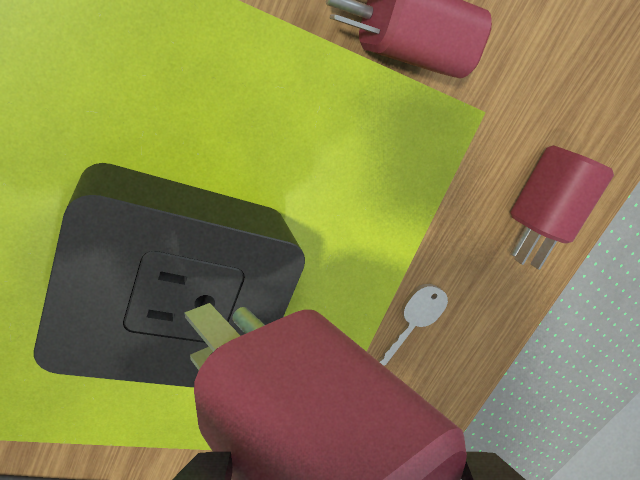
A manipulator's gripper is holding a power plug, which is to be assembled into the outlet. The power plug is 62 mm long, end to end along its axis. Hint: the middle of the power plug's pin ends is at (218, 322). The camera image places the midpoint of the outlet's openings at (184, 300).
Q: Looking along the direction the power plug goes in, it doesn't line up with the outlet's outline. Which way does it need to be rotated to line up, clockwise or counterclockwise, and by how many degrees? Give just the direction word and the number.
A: clockwise 22
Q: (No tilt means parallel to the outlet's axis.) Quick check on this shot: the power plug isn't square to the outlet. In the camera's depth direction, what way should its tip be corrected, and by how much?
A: Away from the camera, 4°
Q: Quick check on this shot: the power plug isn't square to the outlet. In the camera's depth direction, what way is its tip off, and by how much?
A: Toward the camera, 4°
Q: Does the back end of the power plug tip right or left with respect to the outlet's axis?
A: Right
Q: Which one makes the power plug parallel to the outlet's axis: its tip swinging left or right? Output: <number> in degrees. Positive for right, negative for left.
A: 21
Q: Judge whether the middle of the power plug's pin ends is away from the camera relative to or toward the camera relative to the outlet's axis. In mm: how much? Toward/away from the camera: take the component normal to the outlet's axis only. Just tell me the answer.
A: Toward, 6.8 mm
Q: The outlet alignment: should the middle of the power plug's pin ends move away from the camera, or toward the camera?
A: Away
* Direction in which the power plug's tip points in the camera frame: [-0.61, -0.41, 0.68]
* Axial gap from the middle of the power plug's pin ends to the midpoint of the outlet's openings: 23.5 mm
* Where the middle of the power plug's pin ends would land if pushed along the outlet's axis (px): (209, 275)
